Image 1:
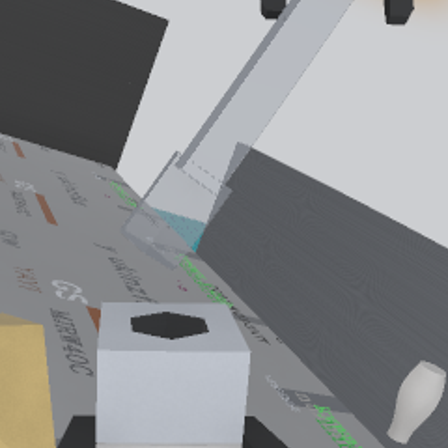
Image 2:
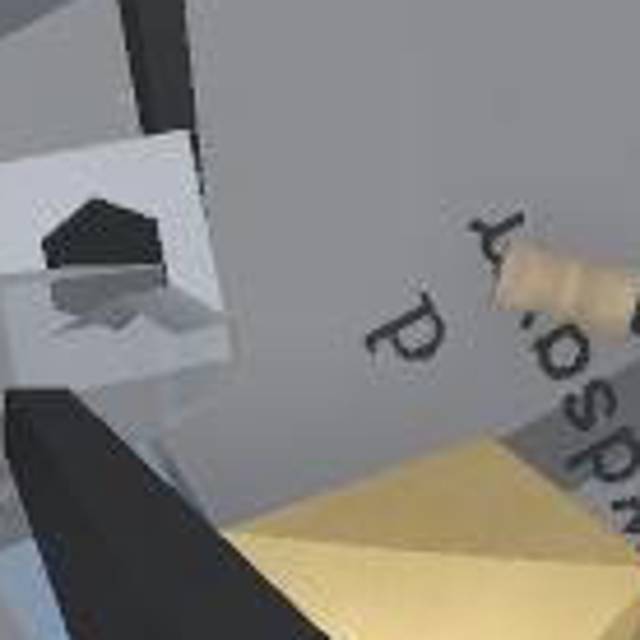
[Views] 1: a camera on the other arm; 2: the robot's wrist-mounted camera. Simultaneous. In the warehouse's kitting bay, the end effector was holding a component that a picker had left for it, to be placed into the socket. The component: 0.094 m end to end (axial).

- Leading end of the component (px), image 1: (148, 249)
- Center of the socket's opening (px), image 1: (169, 324)
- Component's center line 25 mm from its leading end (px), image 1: (211, 162)
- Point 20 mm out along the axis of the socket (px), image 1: (172, 234)
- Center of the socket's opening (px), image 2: (105, 263)
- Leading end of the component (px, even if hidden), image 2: (178, 354)
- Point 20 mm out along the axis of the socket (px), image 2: (136, 249)
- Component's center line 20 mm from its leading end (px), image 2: (121, 370)
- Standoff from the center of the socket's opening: 13.6 mm
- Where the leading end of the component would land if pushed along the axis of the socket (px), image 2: (155, 357)
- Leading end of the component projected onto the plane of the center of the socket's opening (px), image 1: (146, 305)
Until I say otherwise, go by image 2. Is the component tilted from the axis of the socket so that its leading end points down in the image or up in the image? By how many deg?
6° up
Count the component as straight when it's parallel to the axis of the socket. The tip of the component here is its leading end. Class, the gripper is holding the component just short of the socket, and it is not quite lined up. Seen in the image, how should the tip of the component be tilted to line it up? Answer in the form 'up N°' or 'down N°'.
down 6°
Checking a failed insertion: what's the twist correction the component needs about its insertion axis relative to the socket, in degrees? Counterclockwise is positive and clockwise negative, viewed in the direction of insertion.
11°
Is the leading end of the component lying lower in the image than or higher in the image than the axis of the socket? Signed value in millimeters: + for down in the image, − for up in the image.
13.3
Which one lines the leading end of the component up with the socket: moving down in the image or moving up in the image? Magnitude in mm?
13.3 mm up
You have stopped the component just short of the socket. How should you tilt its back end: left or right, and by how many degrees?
Right, 33°
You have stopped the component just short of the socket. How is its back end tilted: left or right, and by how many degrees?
Left, 33°
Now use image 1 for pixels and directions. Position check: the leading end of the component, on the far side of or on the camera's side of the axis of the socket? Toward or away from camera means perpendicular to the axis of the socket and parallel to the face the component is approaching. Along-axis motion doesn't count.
Far side
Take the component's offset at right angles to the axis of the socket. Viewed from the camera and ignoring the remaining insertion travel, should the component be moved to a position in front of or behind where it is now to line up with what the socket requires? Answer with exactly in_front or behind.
in_front
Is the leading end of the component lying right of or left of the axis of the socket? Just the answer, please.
Left
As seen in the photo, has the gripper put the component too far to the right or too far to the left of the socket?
It has put it too far to the left.
